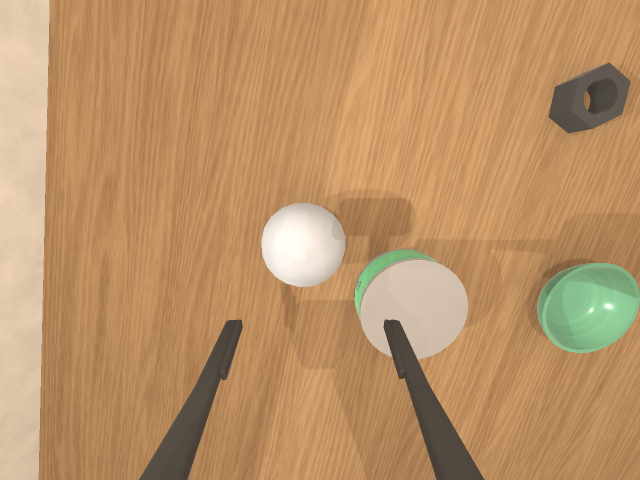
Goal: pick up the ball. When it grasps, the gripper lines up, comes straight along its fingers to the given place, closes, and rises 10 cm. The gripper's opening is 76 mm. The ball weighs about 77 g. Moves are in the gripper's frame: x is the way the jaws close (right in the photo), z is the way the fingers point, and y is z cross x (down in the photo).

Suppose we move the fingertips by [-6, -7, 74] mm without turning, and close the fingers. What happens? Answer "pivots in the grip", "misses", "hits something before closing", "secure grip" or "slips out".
secure grip

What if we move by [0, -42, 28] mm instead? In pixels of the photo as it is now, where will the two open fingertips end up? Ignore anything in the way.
[245, 230] and [381, 230]

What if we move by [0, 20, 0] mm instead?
[246, 349] and [379, 349]

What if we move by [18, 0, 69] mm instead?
[288, 256] and [387, 256]

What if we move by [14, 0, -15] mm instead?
[265, 345] and [419, 345]
